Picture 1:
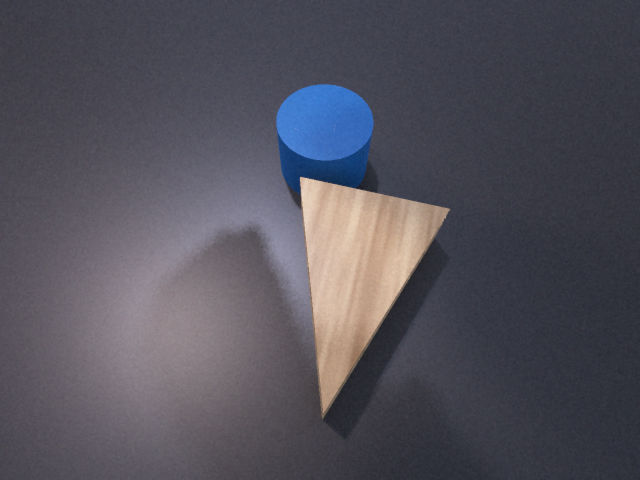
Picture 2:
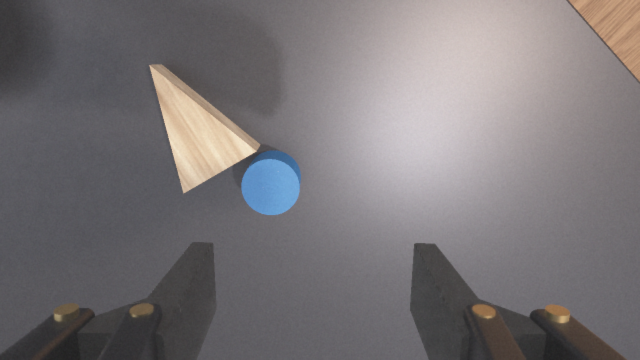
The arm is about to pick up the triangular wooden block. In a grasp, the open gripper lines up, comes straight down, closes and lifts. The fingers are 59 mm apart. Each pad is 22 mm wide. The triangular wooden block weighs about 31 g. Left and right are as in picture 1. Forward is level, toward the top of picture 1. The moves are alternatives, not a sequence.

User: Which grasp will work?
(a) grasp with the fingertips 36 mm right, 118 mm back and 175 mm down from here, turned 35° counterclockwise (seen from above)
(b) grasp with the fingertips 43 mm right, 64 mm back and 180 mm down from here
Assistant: (a)
